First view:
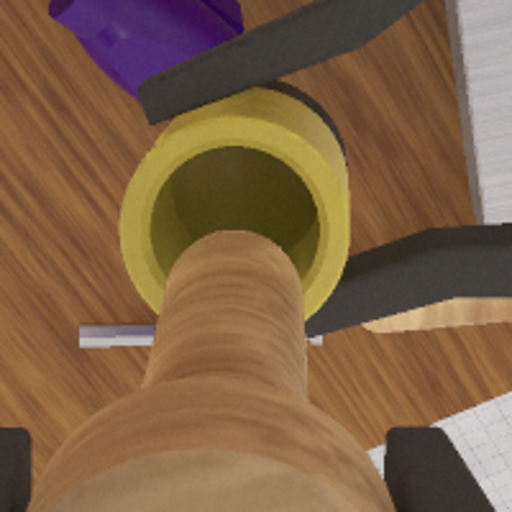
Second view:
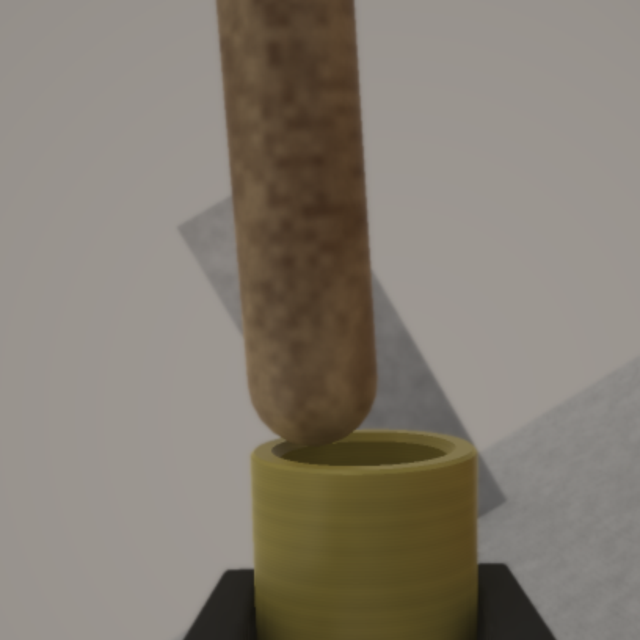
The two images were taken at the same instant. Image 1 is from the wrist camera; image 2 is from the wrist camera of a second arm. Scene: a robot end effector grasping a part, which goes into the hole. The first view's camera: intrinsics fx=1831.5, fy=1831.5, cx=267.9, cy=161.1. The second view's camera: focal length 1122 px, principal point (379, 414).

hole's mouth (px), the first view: (234, 231)
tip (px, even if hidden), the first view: (235, 282)
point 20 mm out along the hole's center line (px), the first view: (222, 272)
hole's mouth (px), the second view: (363, 447)
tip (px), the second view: (317, 443)
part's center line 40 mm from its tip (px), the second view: (289, 55)
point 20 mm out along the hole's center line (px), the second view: (359, 256)
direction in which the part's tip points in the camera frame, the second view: [0.06, 0.98, 0.18]
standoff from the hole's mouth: 0.2 mm
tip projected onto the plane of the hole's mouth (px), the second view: (317, 445)
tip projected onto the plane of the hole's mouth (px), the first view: (235, 281)
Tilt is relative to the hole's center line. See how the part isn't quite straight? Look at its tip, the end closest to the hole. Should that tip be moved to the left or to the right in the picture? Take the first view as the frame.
Right
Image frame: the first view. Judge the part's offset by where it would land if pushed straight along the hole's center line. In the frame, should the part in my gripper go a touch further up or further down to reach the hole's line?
up
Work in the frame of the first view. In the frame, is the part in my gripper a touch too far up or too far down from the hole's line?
down
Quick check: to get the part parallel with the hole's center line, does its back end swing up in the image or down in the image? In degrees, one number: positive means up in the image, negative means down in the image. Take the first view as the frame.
+2
